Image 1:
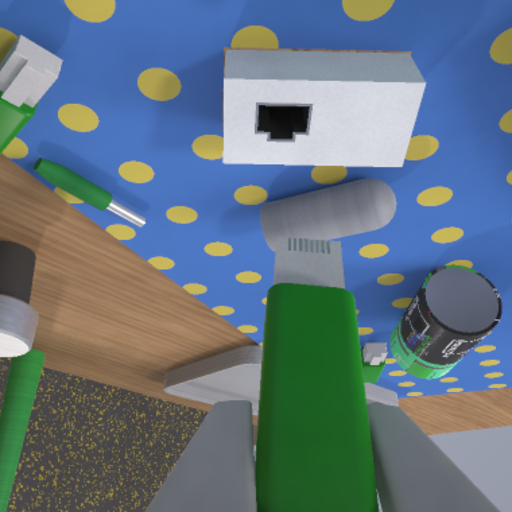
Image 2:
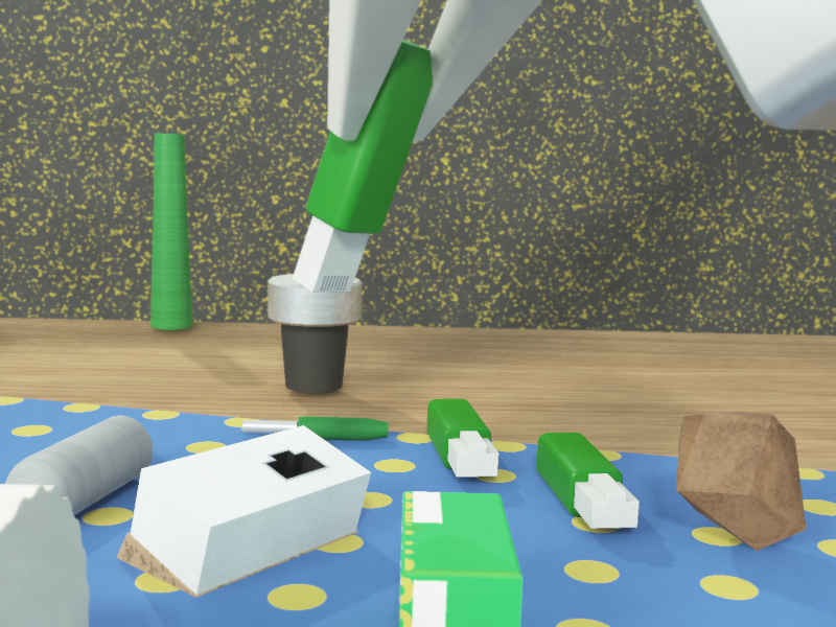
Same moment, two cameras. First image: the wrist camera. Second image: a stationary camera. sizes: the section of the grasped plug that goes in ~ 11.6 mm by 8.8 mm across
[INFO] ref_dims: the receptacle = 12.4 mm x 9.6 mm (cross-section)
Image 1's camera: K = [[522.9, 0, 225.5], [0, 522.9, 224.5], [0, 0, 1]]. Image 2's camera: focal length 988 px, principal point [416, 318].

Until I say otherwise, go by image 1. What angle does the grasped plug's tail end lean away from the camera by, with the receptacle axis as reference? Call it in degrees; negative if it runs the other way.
-4.0

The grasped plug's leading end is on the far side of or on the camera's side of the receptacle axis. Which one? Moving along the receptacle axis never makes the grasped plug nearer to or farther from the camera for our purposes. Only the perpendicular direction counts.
Far side

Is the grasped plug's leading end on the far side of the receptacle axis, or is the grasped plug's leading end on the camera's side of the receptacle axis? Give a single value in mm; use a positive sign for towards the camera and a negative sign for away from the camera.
-3.0

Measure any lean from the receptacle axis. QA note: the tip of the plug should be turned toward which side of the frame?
Left

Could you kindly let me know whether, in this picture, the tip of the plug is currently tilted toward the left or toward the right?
The tip is tilted toward the right.
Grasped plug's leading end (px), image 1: [306, 251]
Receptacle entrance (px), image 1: [283, 119]
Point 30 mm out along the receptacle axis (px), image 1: [291, 193]
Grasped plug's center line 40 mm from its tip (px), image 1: [310, 454]
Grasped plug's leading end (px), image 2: [321, 286]
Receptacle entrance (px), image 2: [296, 465]
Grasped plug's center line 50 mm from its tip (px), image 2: [397, 61]
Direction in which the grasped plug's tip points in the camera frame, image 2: [-0.33, 0.89, 0.30]
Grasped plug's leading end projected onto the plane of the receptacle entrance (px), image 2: [281, 461]
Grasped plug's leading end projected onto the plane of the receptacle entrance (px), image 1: [290, 128]

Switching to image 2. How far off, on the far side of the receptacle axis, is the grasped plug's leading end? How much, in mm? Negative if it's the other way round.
0.2

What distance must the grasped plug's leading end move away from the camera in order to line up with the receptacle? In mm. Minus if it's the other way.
-0.2

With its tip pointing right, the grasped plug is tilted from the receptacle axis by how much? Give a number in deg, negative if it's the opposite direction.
-5.6
